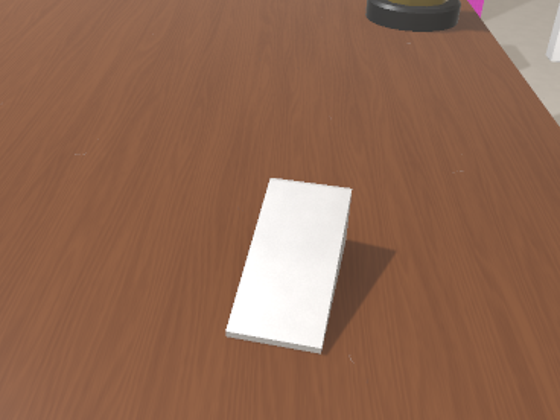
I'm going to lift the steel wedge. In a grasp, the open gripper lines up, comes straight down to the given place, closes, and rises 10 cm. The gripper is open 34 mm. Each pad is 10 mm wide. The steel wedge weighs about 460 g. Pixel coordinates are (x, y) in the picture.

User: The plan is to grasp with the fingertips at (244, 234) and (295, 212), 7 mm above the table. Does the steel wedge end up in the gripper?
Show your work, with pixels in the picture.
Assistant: Way in: clear.
The fingers overlap it by 24 mm from their tips.
They meet a corner or a slope.
That's too steep for friction to hold.
Answer: No.
